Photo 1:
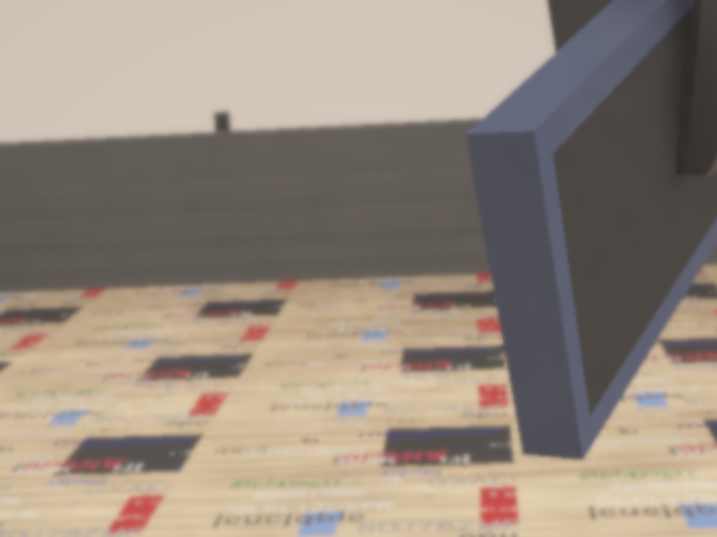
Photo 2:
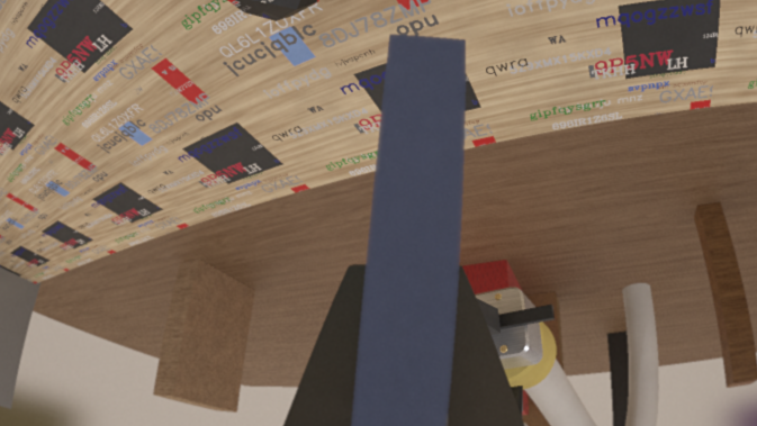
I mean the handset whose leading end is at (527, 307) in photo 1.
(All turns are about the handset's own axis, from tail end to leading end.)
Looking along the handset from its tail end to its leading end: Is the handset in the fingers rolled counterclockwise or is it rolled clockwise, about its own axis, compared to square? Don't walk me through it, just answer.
Clockwise
